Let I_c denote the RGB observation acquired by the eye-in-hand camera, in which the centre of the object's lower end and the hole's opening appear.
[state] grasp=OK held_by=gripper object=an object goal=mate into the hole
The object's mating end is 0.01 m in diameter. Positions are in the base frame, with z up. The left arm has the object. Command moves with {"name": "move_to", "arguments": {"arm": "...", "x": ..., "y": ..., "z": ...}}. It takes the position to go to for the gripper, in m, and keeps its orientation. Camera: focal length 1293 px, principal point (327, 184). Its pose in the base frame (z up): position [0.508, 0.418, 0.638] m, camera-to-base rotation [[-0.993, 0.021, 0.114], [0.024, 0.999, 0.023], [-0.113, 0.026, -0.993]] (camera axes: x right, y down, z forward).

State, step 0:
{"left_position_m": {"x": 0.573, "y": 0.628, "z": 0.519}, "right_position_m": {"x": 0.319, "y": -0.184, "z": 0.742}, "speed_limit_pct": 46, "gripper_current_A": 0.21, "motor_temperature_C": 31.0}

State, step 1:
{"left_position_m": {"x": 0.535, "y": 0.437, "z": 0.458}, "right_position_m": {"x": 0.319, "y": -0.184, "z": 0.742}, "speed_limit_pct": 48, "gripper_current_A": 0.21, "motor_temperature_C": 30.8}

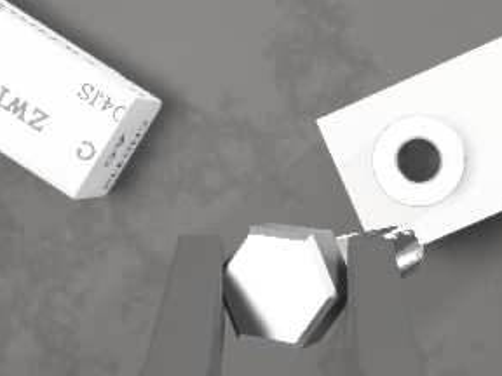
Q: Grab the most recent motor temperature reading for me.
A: 30.8 C
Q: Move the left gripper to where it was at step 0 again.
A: {"name": "move_to", "arguments": {"arm": "left", "x": 0.573, "y": 0.628, "z": 0.519}}
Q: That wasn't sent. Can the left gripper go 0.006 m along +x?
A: {"name": "move_to", "arguments": {"arm": "left", "x": 0.541, "y": 0.437, "z": 0.458}}
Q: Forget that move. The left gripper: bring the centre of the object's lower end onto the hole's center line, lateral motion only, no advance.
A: {"name": "move_to", "arguments": {"arm": "left", "x": 0.534, "y": 0.421, "z": 0.458}}
